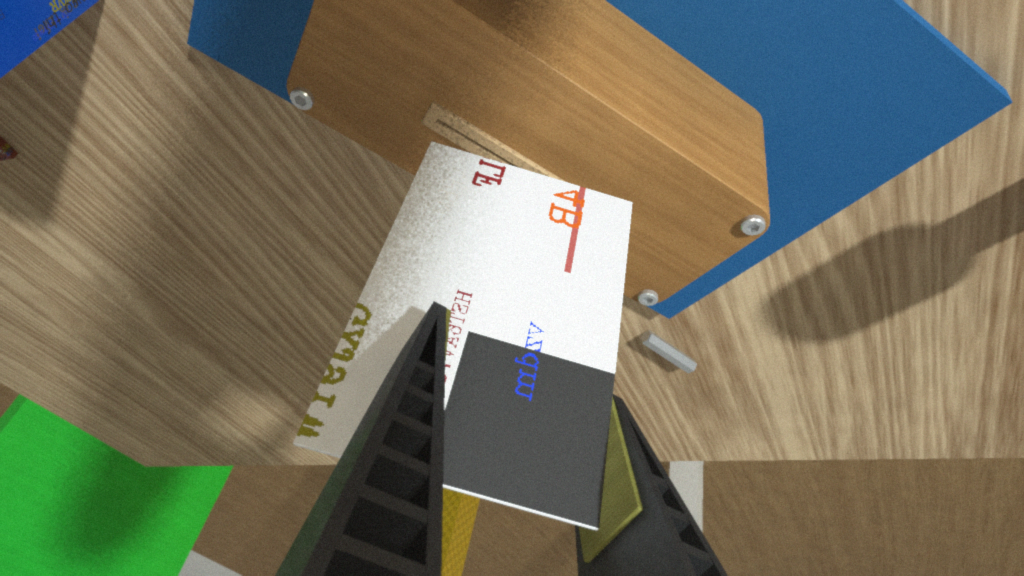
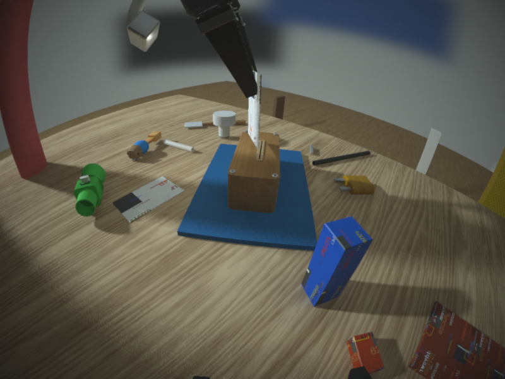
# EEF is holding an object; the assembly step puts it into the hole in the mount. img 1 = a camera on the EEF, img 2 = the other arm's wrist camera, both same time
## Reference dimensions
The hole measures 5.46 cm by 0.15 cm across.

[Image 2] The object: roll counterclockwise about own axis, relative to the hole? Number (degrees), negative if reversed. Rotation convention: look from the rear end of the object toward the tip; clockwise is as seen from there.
18
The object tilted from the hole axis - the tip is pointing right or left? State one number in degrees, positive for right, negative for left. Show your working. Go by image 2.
Tip at [253, 140]
50 mm back along its center line: [254, 101]
If it were straight, that would be at [255, 101]
The difference has a component of 1.5 px left
At about 0.87 px/mm, that's 1.5 / 0.87 = 1.7 mm
Its rear end leans asin(1.7 / 50) = 2° that way, so its tip points right
Answer: 2
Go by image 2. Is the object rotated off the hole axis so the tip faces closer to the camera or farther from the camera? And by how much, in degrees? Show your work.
If it were straight, the object would be seen about 67° from end-on
It's seen about 67° from end-on
Its rear end leans 67 - 67 = 0°
Answer: 0 deg
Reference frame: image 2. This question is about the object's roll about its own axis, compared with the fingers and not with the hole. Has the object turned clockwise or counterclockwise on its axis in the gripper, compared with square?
Counterclockwise
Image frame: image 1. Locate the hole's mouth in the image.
[521, 171]
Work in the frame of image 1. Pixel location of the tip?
[532, 172]
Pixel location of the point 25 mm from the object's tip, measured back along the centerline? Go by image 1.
[514, 239]
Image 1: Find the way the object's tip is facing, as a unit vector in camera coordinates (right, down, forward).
[0.19, -0.74, 0.65]
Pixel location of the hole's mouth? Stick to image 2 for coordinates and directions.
[260, 149]
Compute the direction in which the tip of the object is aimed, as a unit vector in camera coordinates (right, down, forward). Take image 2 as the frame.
[-0.02, 0.81, 0.59]
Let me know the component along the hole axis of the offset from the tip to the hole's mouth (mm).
10.8
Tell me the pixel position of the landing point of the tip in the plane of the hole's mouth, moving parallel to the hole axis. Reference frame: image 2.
[252, 148]
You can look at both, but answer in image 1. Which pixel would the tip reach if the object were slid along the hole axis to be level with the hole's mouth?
[539, 146]
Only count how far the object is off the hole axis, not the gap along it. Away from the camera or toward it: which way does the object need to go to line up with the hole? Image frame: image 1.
away
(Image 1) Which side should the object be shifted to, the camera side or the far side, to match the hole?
The far side, 10.2 mm.
